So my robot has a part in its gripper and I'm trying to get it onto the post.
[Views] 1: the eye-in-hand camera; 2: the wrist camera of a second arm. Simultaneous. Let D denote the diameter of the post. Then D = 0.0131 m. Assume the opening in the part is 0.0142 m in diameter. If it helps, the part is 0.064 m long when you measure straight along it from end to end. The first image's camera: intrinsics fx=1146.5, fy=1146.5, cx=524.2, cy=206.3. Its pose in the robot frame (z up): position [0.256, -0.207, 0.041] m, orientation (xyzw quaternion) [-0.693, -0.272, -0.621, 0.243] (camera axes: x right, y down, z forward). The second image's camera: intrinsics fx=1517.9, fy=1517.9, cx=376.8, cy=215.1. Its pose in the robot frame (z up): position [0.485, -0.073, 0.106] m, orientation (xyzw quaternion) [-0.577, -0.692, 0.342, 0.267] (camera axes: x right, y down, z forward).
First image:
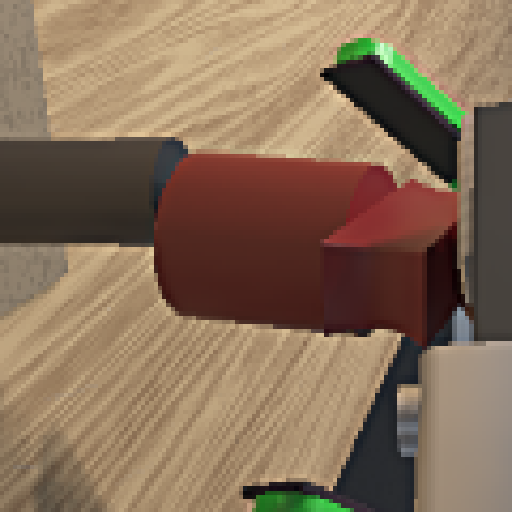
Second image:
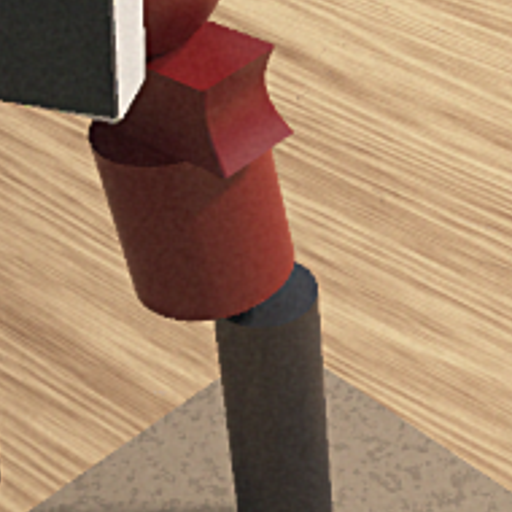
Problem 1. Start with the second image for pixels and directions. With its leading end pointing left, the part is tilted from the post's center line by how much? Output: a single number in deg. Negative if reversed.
-7
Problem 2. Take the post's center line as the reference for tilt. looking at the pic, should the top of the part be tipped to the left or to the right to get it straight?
right
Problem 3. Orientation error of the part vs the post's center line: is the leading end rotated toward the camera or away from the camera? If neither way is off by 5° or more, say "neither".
neither
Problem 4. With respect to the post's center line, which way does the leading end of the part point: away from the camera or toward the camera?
toward
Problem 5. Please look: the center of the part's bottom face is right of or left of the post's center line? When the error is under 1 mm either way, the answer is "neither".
left
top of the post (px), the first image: (175, 192)
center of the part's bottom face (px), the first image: (196, 233)
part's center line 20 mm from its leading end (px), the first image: (356, 248)
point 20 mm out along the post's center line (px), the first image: (337, 191)
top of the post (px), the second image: (264, 291)
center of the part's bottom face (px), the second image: (215, 270)
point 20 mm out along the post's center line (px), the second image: (252, 159)
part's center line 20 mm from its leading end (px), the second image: (178, 131)
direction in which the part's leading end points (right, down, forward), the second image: [0.15, 0.80, 0.58]
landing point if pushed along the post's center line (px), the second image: (217, 293)
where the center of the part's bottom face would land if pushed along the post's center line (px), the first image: (165, 233)
